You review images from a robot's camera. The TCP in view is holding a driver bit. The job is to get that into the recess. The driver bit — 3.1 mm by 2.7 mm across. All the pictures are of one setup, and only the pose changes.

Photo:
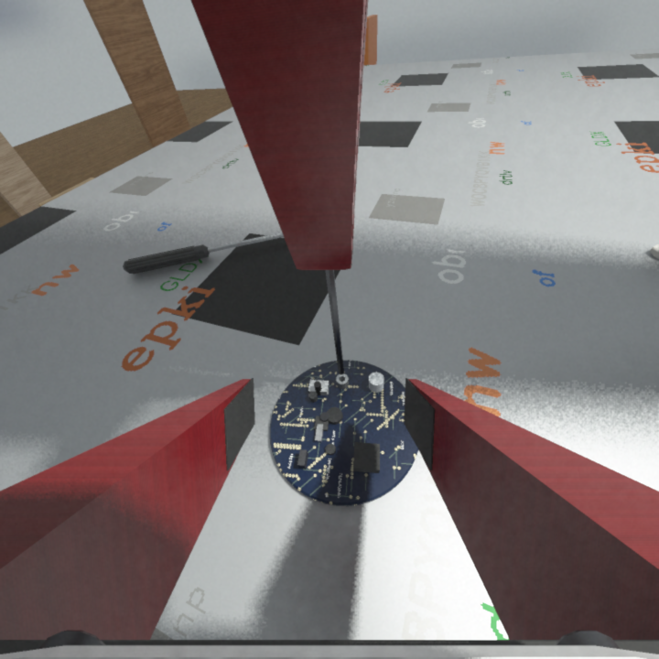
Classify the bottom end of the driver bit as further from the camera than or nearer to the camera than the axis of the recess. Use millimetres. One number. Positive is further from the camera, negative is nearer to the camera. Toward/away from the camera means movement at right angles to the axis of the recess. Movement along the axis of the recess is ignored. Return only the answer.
0.0

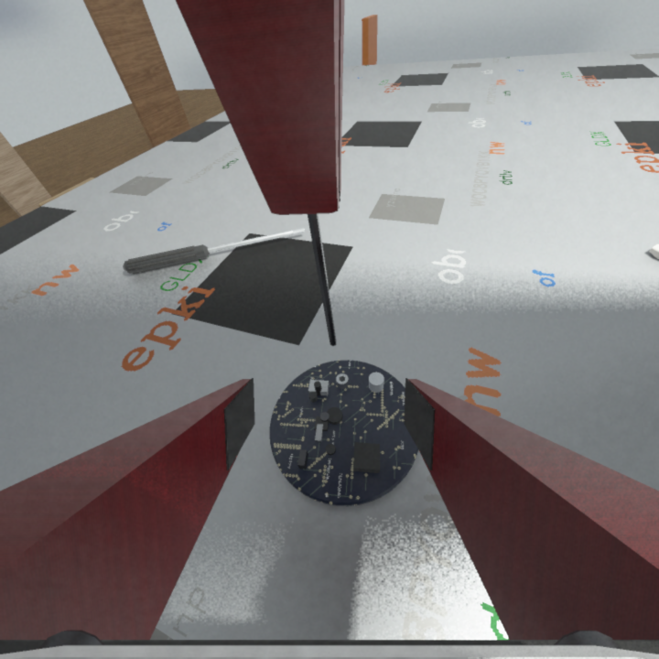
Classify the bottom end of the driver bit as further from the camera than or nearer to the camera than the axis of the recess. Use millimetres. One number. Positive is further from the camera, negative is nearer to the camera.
1.0

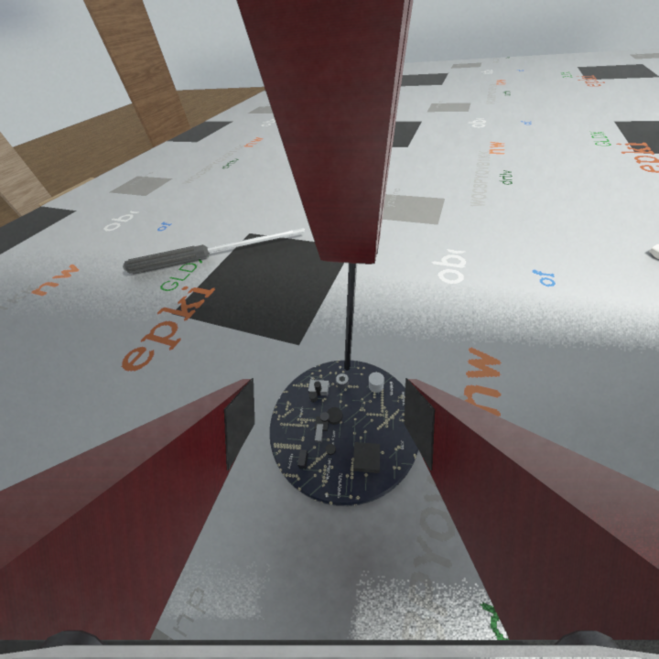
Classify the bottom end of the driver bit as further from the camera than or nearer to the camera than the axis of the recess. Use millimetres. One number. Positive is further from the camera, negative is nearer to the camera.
1.3

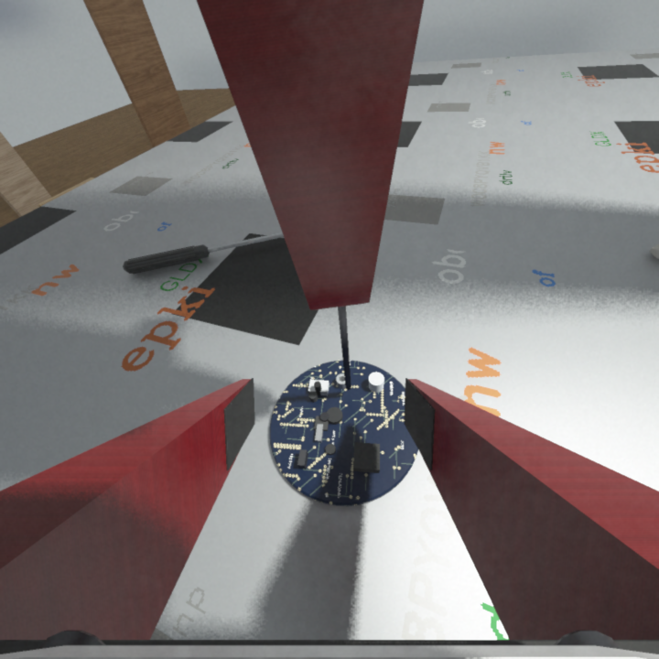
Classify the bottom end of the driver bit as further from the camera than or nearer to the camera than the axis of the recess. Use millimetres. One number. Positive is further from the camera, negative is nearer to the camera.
-7.0

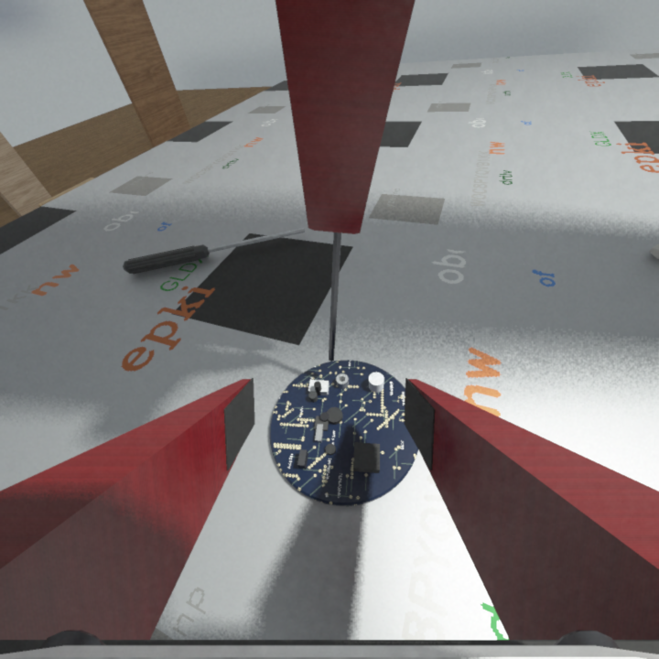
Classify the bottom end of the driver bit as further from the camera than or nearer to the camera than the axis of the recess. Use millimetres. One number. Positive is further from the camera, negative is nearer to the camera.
4.5

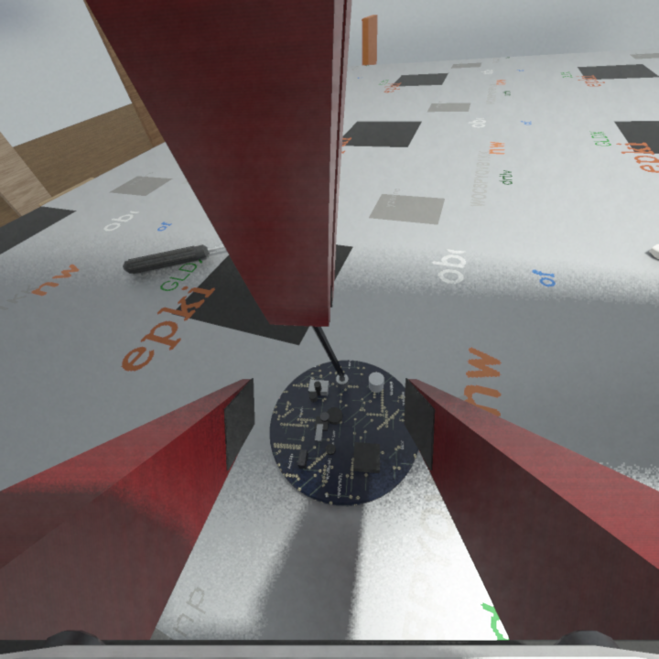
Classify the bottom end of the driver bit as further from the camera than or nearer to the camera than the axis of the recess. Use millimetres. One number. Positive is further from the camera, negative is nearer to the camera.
-0.1

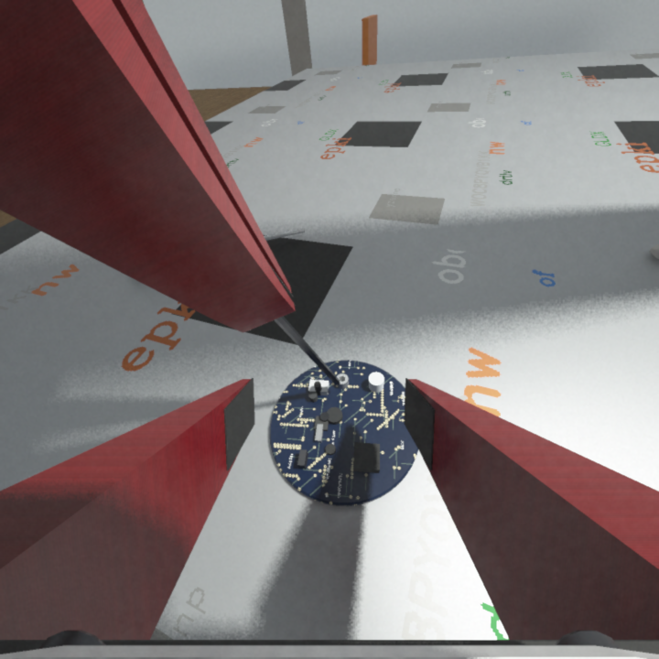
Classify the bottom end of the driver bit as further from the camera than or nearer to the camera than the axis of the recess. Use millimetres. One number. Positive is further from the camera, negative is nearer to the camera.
-4.7

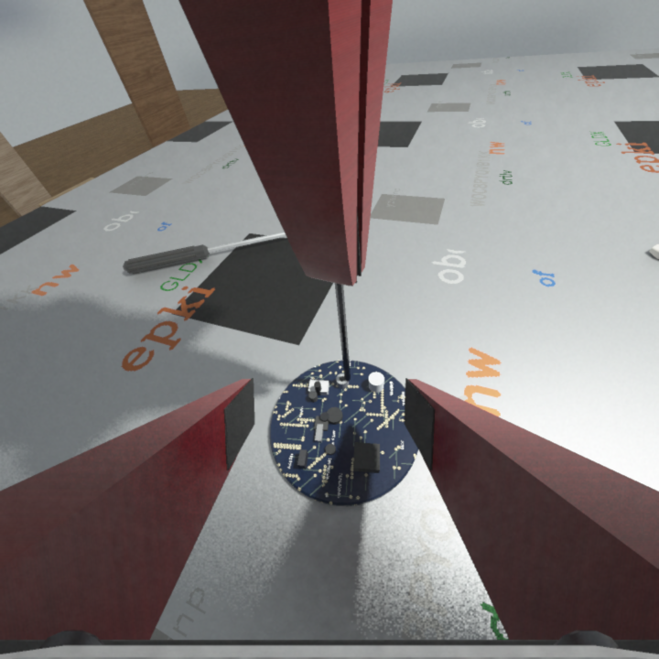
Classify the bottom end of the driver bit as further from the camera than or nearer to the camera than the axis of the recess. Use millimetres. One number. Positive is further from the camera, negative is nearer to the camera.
-0.5
